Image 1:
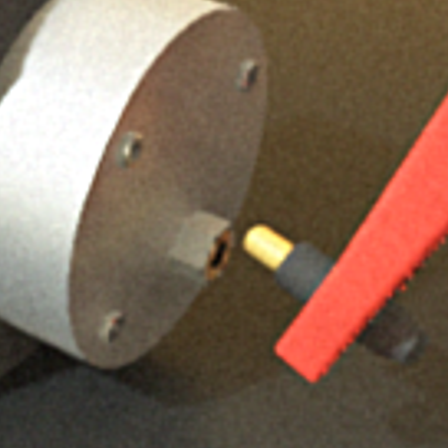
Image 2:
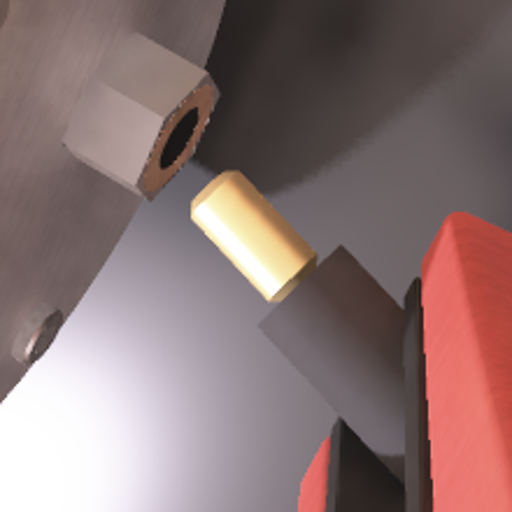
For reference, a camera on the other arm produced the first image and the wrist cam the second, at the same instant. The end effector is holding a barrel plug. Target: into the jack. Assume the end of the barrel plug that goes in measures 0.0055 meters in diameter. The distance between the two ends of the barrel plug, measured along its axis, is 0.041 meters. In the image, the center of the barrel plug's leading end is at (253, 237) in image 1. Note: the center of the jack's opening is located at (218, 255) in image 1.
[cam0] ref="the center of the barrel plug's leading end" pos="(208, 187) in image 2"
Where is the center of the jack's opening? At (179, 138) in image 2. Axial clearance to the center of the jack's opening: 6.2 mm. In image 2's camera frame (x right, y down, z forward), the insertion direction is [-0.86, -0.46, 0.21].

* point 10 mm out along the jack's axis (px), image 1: (263, 273)
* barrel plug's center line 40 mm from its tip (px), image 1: (414, 348)
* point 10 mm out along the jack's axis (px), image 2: (275, 193)
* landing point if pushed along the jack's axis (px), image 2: (147, 151)
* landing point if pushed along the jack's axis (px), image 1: (225, 225)

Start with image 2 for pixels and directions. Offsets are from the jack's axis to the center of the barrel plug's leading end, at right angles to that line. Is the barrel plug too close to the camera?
Yes.

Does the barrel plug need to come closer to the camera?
No.

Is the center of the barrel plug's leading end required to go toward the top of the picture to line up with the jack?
yes

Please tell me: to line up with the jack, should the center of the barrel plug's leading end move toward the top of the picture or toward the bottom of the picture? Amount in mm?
up, 2.3 mm

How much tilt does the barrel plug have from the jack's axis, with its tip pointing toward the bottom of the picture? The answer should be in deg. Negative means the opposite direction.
-16

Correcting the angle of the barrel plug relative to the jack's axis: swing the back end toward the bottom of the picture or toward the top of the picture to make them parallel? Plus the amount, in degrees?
up, 16 degrees

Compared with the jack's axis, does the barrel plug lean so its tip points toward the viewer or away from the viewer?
toward

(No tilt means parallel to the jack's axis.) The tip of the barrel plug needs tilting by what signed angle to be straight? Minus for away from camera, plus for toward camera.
-8°

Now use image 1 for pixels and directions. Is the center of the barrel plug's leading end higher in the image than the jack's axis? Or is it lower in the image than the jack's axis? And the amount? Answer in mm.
higher, 5.7 mm

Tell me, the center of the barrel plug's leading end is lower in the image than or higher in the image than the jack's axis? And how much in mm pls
higher, 5.7 mm
